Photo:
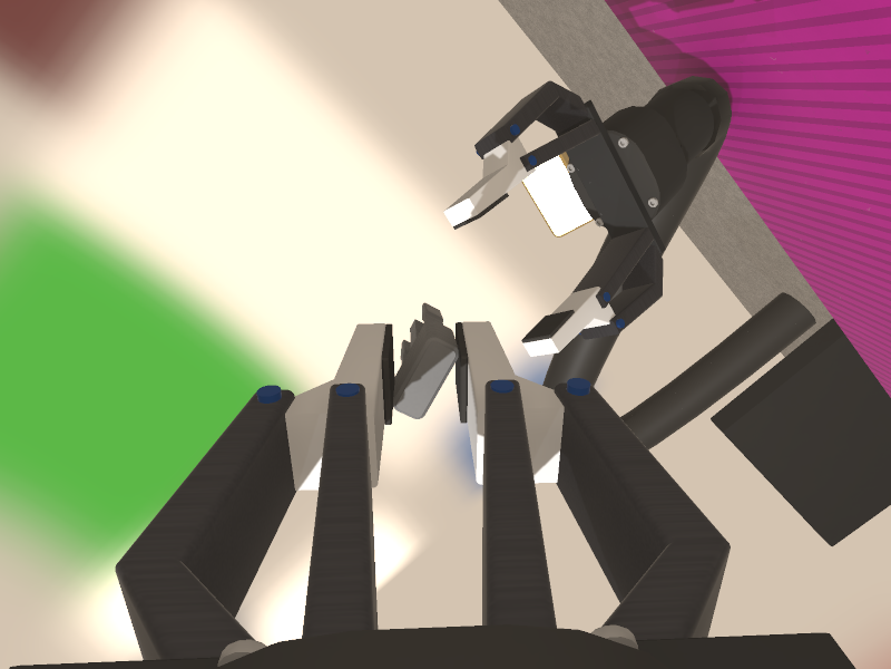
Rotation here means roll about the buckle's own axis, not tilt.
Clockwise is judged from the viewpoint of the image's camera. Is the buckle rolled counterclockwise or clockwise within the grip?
clockwise
